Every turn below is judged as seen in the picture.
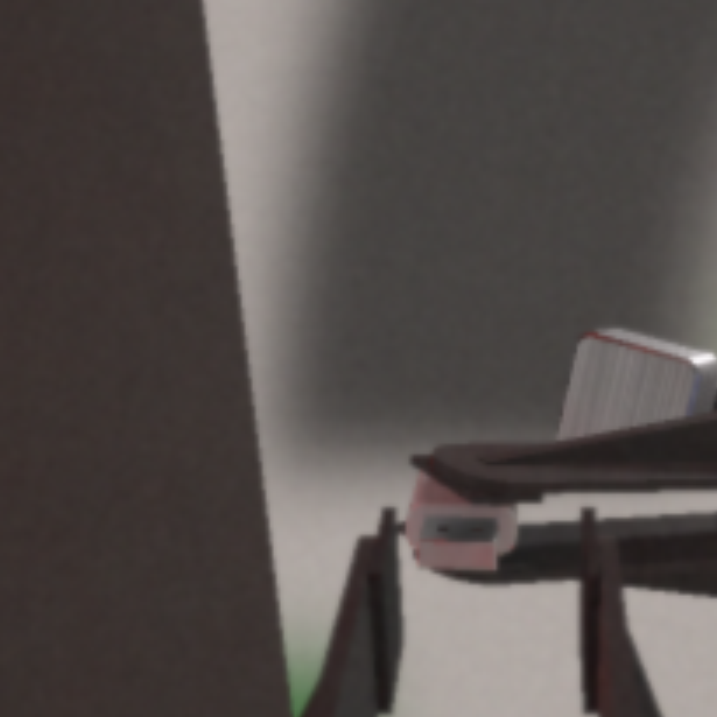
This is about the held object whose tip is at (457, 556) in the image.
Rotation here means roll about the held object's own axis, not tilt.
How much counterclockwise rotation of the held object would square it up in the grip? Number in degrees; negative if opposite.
-10.1

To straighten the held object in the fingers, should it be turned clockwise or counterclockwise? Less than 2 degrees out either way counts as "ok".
clockwise
